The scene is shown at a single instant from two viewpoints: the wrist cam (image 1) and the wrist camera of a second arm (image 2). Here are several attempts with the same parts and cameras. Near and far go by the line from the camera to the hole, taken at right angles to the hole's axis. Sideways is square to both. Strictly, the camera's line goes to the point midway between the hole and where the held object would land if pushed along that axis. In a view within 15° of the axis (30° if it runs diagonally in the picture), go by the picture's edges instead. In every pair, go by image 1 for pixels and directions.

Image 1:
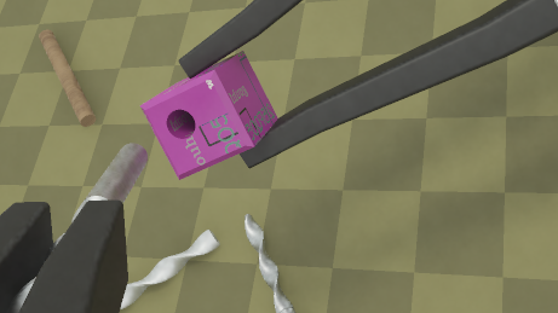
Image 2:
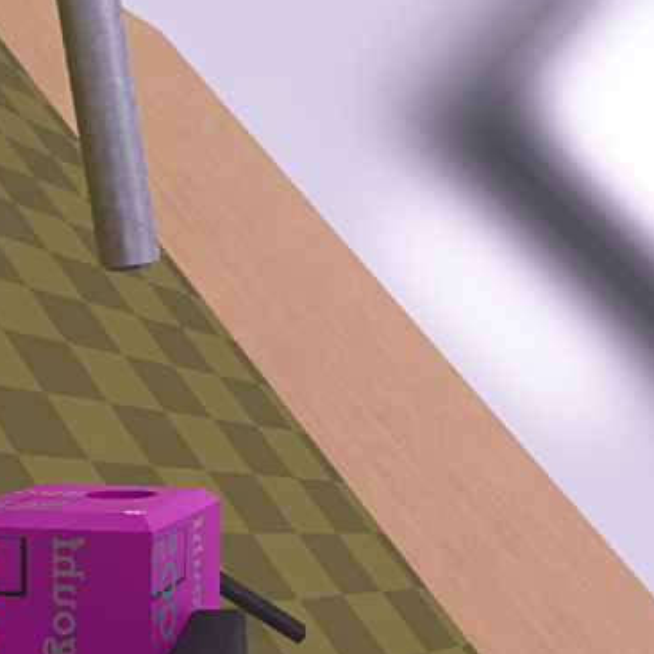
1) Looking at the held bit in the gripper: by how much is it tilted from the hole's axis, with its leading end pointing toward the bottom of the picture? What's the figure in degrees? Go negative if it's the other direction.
1
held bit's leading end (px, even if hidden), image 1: (133, 156)
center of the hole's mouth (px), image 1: (180, 124)
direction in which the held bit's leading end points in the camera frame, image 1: [-0.02, -0.19, 0.98]

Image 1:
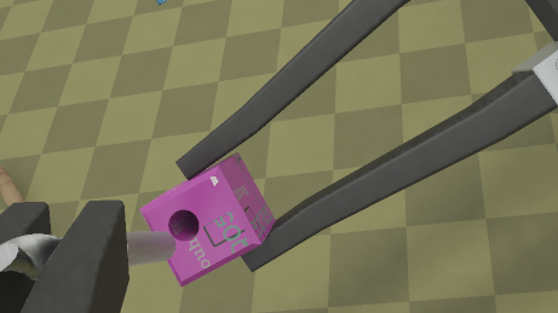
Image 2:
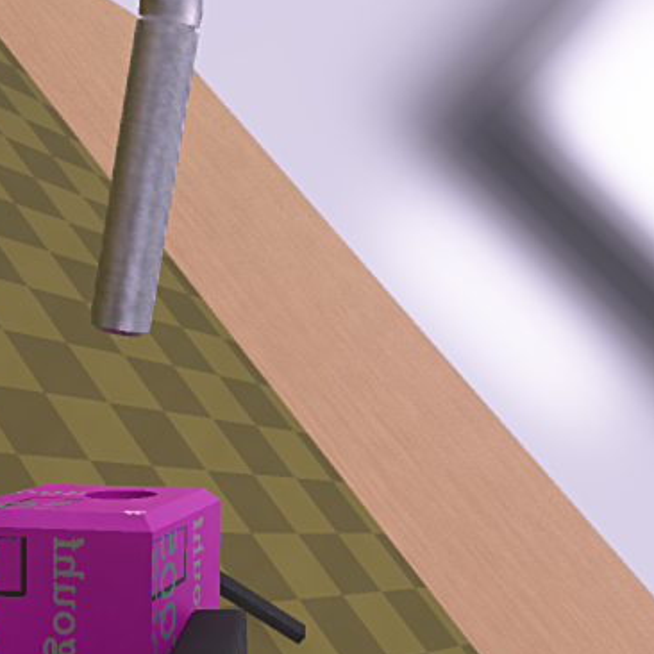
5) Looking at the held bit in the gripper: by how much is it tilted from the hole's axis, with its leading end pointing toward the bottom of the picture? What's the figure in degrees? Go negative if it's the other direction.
13
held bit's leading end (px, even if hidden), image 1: (162, 246)
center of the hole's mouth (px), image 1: (183, 225)
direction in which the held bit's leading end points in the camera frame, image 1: [0.11, 0.21, 0.97]

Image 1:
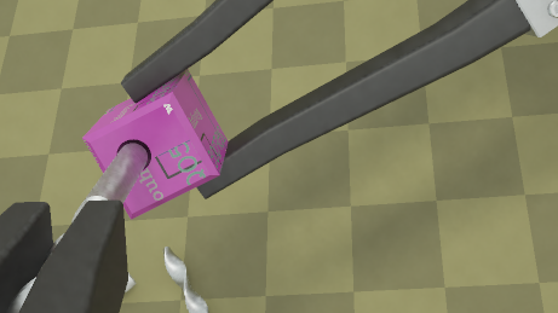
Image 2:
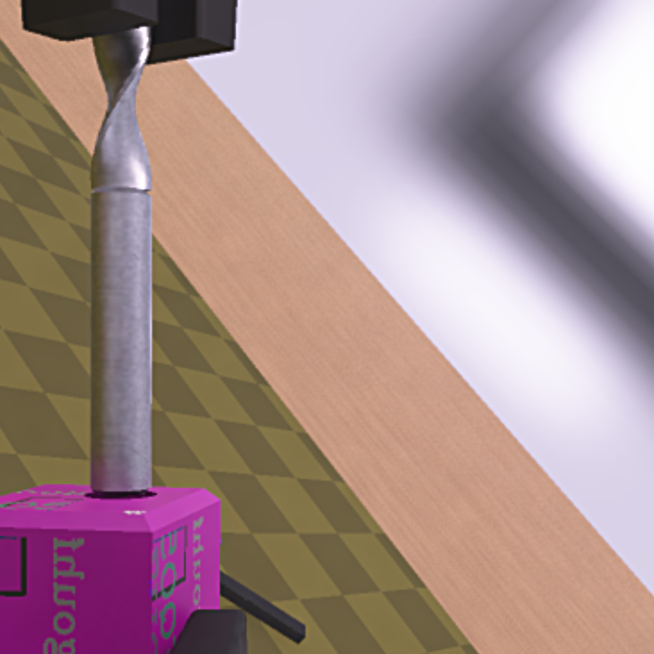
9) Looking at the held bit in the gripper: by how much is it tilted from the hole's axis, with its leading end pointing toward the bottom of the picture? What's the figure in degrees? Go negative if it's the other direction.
0
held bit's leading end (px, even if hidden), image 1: (133, 156)
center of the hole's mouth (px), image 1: (133, 155)
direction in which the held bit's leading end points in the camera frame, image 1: [-0.02, -0.19, 0.98]

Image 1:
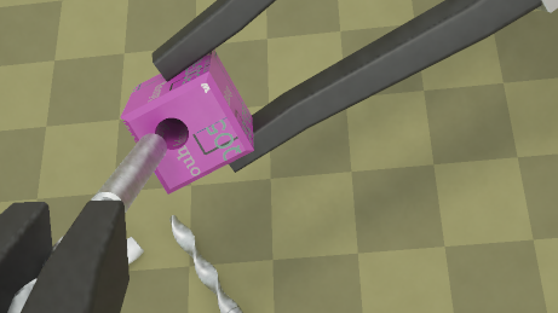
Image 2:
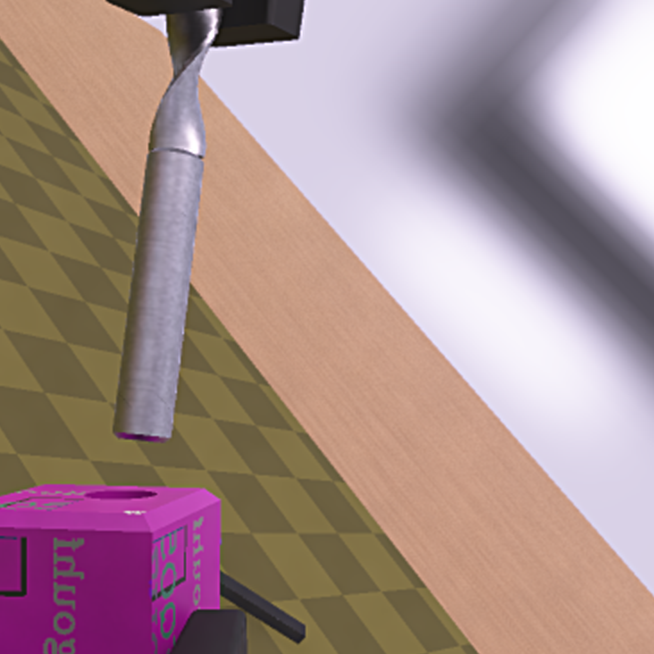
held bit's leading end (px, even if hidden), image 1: (153, 146)
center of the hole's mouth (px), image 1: (171, 133)
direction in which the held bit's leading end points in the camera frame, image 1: [0.07, -0.24, 0.97]

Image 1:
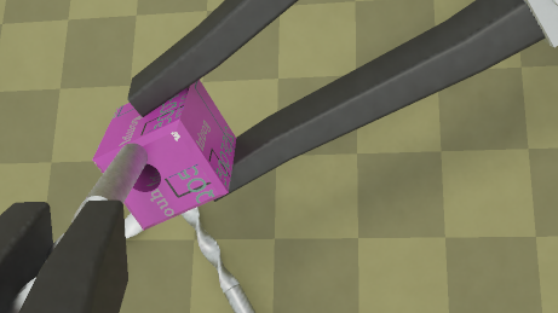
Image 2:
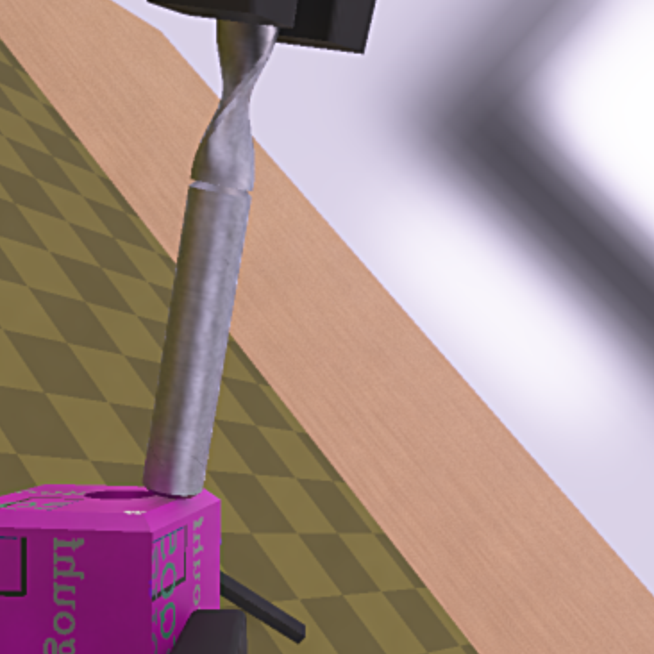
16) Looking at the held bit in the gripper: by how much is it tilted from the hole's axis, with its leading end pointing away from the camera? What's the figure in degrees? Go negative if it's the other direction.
12
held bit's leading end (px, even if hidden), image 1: (133, 156)
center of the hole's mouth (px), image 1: (143, 177)
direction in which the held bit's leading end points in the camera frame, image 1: [-0.02, -0.19, 0.98]

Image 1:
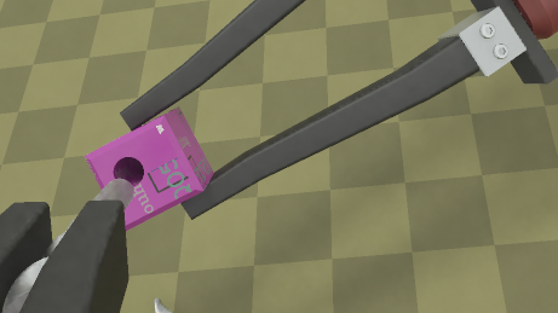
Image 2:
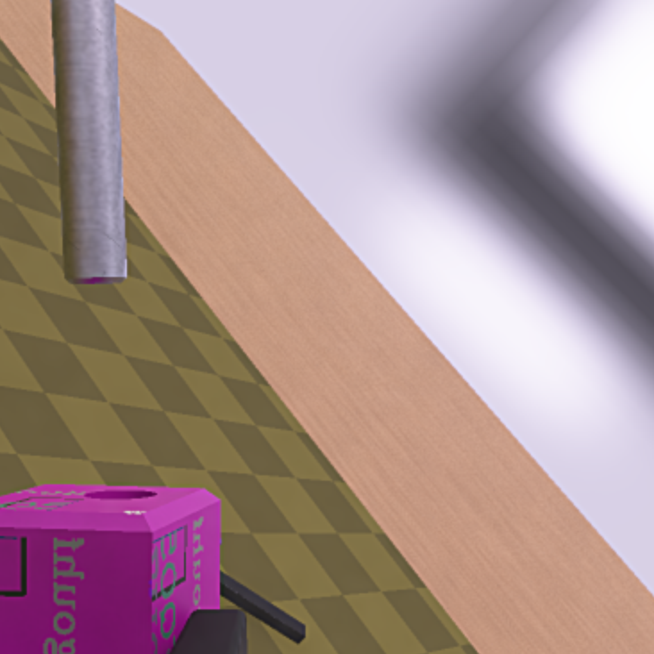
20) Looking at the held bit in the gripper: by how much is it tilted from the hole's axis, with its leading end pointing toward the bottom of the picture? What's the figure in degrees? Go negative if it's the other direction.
0
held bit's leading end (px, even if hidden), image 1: (119, 192)
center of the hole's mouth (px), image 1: (128, 172)
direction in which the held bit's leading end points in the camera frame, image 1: [-0.08, -0.03, 1.00]
